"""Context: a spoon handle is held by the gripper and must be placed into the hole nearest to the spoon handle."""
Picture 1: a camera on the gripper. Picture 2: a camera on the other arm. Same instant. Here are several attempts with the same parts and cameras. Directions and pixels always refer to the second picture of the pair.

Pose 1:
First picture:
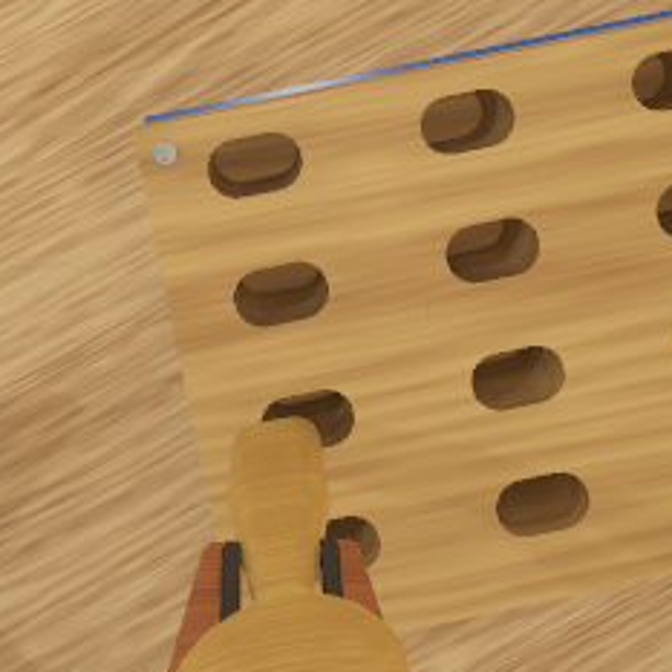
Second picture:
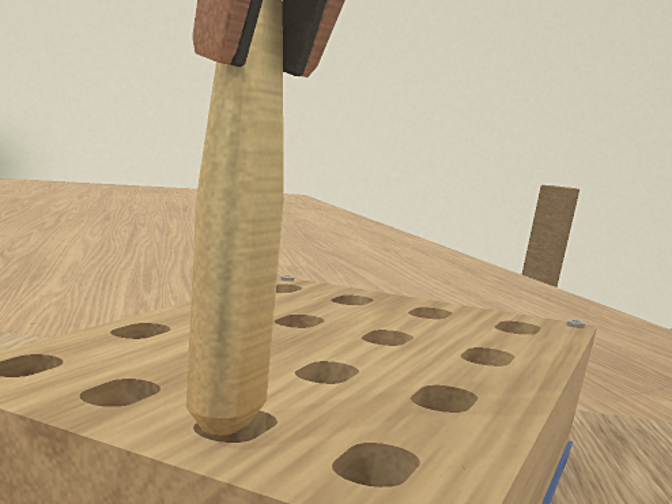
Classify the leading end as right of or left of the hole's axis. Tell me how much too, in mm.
left, 1.8 mm
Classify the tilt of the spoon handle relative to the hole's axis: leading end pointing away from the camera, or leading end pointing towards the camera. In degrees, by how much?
towards, 1°
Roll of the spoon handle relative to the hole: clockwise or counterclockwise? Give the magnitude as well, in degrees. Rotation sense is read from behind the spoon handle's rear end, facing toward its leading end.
clockwise, 1°
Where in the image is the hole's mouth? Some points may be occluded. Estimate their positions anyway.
[236, 424]
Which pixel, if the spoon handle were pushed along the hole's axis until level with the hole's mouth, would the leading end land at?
[224, 437]

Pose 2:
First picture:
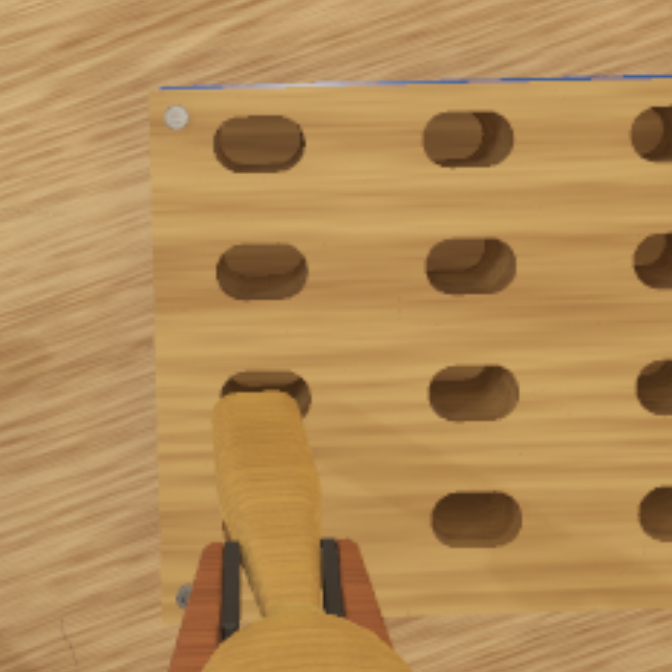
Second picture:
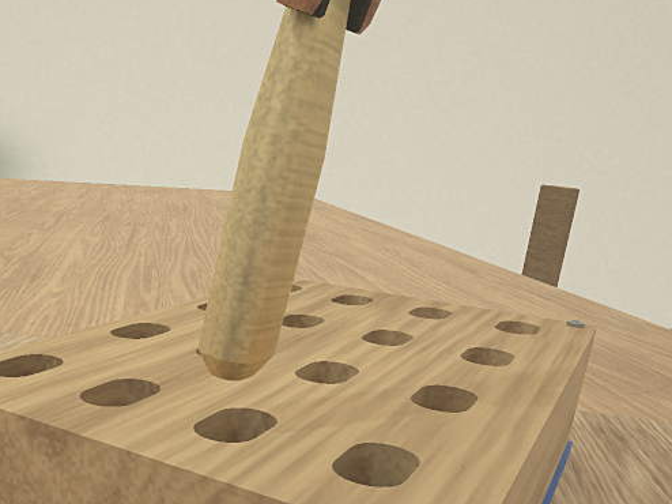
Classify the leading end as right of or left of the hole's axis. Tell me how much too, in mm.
left, 1.6 mm
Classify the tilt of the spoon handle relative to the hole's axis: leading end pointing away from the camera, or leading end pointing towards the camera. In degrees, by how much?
towards, 1°
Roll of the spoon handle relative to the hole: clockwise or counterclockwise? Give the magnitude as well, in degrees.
0°
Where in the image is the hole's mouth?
[236, 424]
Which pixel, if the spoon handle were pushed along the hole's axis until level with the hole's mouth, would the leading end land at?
[226, 426]

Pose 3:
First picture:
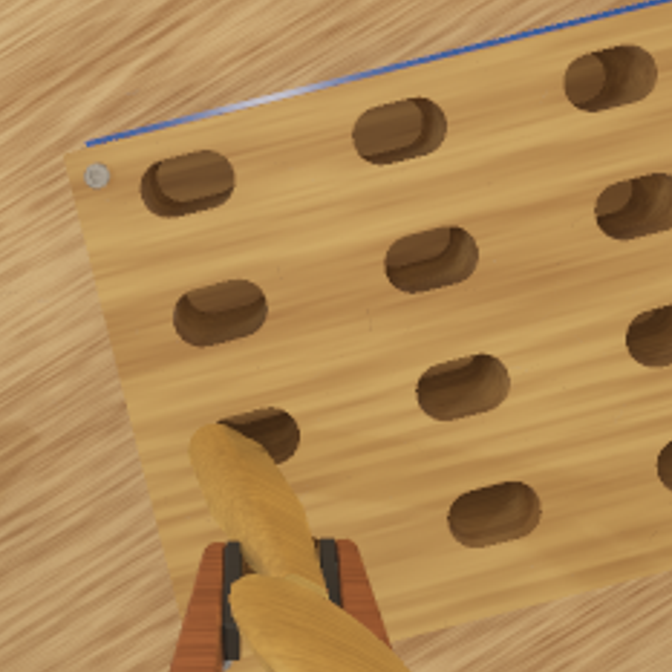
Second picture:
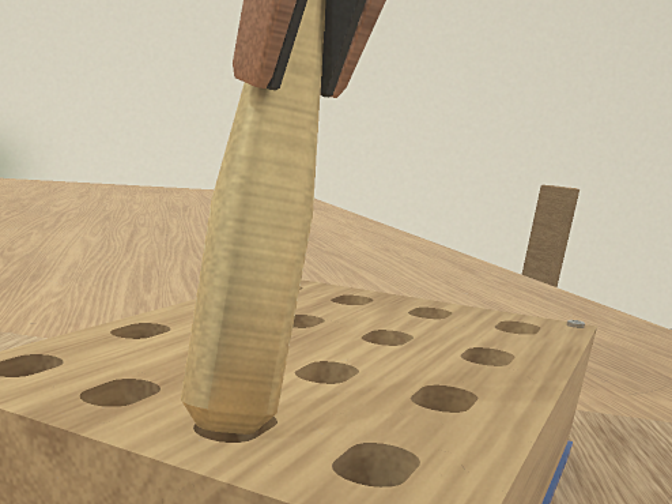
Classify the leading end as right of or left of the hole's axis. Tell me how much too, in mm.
left, 1.8 mm
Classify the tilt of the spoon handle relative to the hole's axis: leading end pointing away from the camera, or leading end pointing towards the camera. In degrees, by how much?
towards, 9°
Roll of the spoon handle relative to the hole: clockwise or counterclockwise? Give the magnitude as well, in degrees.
clockwise, 44°
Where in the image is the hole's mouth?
[236, 424]
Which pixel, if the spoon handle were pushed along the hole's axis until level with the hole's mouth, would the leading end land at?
[224, 433]
